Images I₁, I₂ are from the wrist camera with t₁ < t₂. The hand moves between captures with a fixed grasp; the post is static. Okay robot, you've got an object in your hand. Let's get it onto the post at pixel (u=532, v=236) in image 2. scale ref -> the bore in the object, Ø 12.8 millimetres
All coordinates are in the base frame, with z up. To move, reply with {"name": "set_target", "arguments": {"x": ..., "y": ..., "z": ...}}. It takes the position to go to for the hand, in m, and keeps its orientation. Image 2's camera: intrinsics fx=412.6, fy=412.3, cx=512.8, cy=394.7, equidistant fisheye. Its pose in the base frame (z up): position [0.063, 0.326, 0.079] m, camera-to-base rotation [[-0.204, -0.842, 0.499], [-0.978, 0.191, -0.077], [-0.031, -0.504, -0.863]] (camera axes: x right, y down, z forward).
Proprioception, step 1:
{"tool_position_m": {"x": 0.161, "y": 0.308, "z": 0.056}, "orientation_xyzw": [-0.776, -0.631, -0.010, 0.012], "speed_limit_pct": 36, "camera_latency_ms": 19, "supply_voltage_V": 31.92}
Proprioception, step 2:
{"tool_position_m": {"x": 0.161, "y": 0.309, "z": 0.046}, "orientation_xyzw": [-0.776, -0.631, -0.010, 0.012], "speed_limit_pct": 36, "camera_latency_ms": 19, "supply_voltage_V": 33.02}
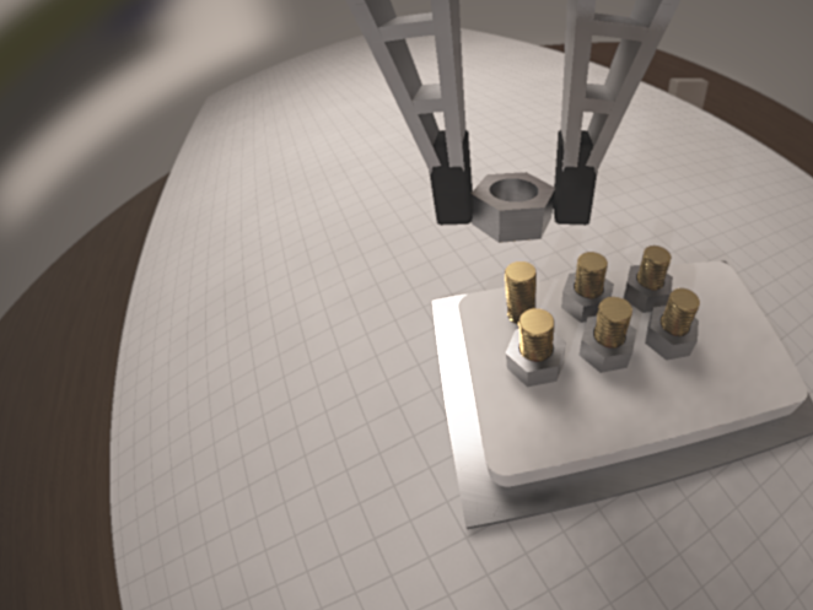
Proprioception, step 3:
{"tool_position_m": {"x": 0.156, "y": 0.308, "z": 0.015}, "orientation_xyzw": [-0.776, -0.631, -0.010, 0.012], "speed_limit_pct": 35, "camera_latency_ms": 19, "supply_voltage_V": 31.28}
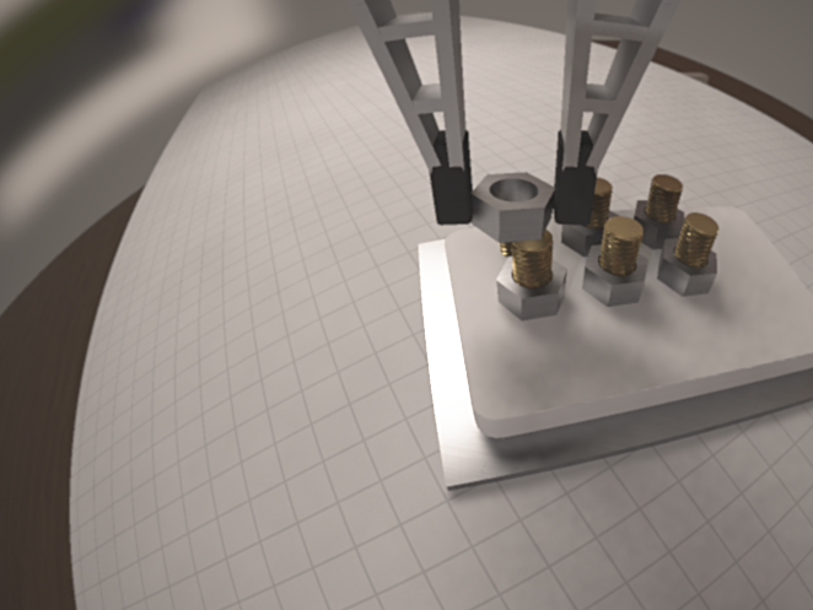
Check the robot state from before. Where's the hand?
{"x": 0.156, "y": 0.308, "z": 0.015}

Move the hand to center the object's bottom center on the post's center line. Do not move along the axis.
{"name": "set_target", "arguments": {"x": 0.154, "y": 0.303, "z": 0.015}}

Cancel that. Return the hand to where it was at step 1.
{"name": "set_target", "arguments": {"x": 0.161, "y": 0.308, "z": 0.056}}

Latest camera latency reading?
19 ms
